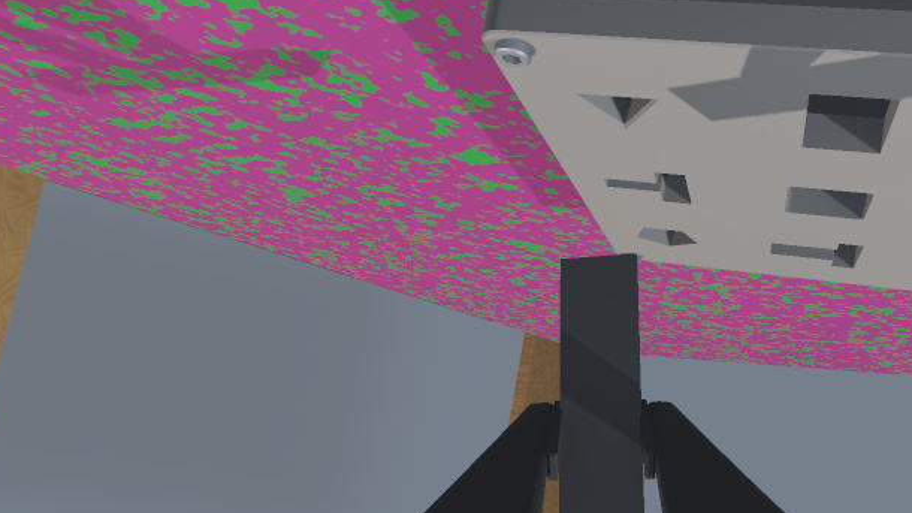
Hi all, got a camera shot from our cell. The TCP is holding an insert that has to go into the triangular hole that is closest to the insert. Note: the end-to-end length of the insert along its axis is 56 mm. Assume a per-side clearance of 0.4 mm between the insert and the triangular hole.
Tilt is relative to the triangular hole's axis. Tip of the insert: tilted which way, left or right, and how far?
9° to the left
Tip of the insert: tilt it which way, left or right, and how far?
9° to the right
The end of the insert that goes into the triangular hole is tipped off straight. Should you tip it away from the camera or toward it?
toward
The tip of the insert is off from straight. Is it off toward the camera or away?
away
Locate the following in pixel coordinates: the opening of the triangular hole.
x=616, y=108
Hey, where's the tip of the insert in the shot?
x=602, y=265
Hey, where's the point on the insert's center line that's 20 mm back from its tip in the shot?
x=603, y=363
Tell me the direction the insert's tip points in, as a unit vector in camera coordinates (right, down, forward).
[-0.01, -0.95, 0.31]
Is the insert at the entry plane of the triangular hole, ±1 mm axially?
no
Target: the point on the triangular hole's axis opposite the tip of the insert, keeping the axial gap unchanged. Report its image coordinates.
x=590, y=263
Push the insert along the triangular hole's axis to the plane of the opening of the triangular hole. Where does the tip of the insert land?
x=627, y=108
